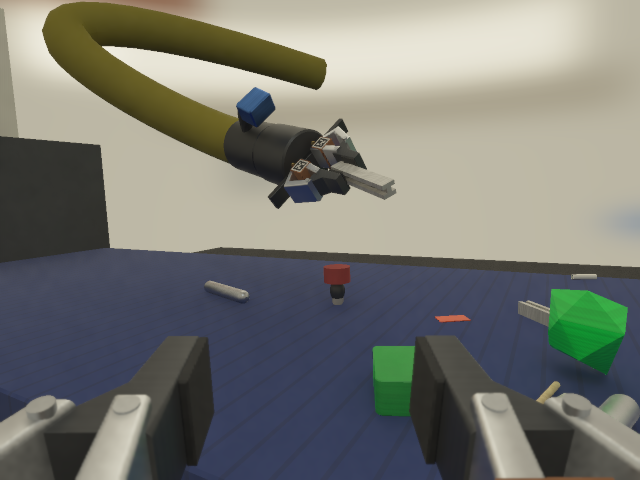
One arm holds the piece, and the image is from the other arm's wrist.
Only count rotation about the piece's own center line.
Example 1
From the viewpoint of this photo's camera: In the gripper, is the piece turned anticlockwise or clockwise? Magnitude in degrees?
clockwise, 18°
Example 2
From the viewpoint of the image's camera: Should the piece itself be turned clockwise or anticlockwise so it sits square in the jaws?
anticlockwise
